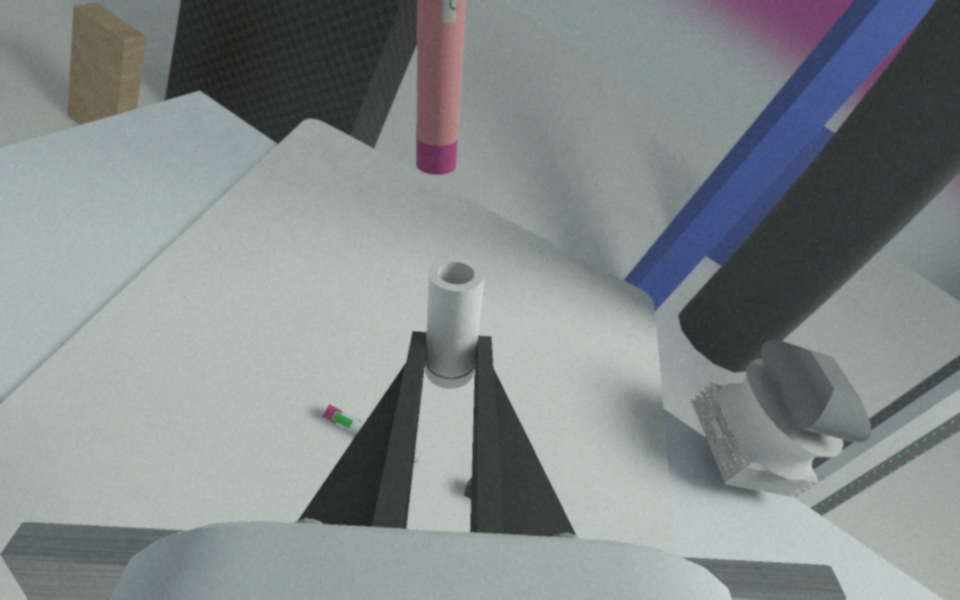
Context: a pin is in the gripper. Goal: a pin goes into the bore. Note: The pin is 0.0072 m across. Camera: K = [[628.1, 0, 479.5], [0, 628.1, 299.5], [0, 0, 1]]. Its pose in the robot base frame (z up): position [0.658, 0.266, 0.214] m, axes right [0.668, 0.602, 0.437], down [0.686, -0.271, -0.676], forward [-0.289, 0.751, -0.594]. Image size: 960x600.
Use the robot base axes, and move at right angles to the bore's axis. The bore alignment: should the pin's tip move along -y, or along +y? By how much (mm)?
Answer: 3.1 mm +y

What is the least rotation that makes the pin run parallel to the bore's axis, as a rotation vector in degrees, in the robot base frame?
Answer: [0, 0, 0]

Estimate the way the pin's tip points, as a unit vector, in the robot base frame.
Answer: [0.29, 0.23, -0.93]

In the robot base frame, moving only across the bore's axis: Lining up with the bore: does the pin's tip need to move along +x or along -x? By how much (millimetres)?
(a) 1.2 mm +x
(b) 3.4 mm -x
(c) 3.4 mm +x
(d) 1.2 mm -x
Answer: c

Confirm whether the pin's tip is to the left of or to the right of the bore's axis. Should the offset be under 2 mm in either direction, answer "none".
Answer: Left

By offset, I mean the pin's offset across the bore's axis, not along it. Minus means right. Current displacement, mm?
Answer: 4.9 mm

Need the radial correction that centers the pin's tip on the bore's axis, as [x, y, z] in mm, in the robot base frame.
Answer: [3.4, 3.1, 1.8]
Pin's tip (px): [436, 165]
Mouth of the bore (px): [456, 273]
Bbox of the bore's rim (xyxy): [438, 261, 474, 284]
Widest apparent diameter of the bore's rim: 37 px
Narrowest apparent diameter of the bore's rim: 23 px
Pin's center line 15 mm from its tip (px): [438, 81]
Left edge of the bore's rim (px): [438, 271]
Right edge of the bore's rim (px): [474, 274]
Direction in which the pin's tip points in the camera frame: [-0.07, 0.76, 0.64]
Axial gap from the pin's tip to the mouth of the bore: 24.0 mm
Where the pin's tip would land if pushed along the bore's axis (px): [432, 271]
